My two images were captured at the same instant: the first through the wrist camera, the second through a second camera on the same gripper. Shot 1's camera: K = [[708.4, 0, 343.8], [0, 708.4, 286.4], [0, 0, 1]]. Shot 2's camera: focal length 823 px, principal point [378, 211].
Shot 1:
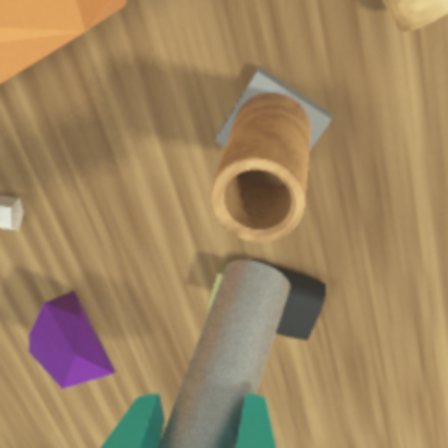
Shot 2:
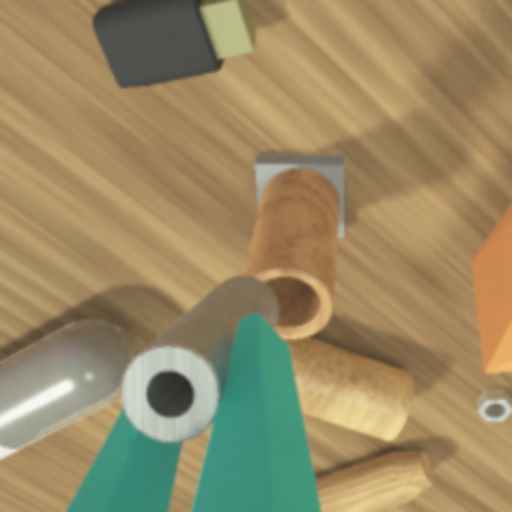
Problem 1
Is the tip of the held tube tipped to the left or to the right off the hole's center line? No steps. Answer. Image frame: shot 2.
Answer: right
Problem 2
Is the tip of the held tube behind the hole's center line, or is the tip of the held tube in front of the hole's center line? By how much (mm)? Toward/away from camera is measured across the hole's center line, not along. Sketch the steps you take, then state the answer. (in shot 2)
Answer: Shot 2: tip at [243, 310], hole at [286, 305]
Shot 1: tip at [257, 278], hole at [257, 202]
Let g be the gap along the axis, d the offset away from shot 2's camera, and s the offset to the right in shot 2
s ≈ -8.8 mm
In shot 2 it looks 2.0 mm out along the axis: 0.66 g + 0.75 d + 0.03 s = 2.0
In shot 1 it looks 16.0 mm out along the axis: 0.48 g - 0.76 d - 0.44 s = 16.0
Solving: g = 12.6 mm, d = -8.0 mm
So: in front, 8.0 mm
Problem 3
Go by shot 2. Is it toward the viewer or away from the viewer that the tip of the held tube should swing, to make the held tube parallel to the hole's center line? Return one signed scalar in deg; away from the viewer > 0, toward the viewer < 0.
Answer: -28
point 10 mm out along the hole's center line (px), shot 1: [252, 225]
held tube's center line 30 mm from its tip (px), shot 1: [212, 407]
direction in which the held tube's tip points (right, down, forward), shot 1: [0.23, -0.84, 0.49]
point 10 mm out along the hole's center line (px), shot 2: [282, 337]
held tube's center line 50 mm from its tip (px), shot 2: [174, 389]
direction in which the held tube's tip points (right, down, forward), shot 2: [0.04, -0.11, 0.99]
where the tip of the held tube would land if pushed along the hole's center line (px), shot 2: [251, 271]
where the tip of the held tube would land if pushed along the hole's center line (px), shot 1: [263, 248]
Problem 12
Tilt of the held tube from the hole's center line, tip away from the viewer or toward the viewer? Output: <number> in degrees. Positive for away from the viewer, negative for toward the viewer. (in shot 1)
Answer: -28
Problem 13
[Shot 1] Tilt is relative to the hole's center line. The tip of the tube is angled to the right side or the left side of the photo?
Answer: It is angled to the right side.
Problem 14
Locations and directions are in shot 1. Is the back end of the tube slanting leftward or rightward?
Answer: It slants leftward.
